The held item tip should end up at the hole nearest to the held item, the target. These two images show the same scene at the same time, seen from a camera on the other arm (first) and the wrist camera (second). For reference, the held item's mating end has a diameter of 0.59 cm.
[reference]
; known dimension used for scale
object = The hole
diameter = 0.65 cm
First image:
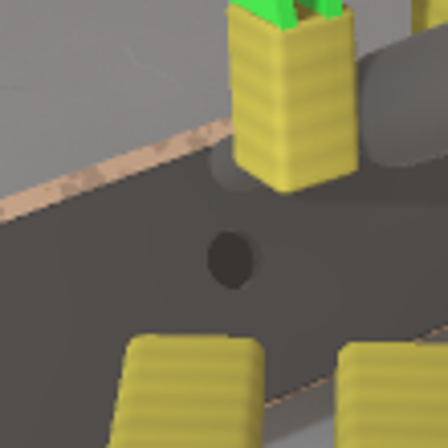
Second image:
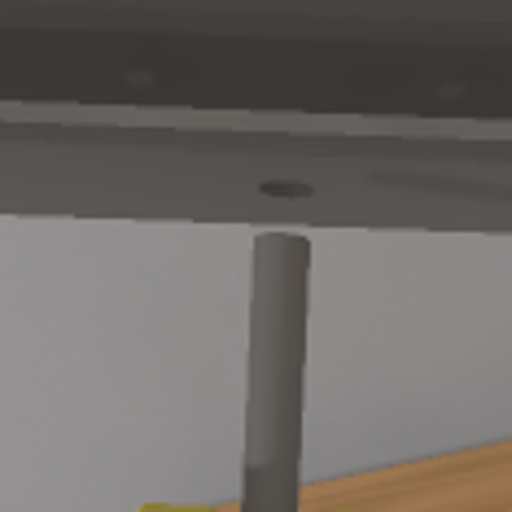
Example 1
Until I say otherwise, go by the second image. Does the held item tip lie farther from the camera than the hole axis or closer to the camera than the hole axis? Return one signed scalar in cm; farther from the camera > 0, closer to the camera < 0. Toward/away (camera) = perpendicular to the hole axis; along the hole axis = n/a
-0.96
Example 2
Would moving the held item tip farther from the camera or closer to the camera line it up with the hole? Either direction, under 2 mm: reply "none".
Farther
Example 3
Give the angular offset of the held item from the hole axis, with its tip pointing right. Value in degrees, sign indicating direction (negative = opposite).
0.8
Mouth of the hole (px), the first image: (234, 259)
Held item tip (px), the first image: (236, 163)
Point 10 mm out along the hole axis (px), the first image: (276, 249)
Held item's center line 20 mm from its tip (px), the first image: (323, 132)
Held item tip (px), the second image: (282, 240)
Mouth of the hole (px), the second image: (286, 189)
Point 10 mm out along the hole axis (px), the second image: (284, 281)
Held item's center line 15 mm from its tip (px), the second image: (275, 387)
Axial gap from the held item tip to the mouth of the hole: 0.78 cm
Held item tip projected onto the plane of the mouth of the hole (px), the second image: (284, 162)
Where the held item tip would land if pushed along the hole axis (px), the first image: (204, 173)
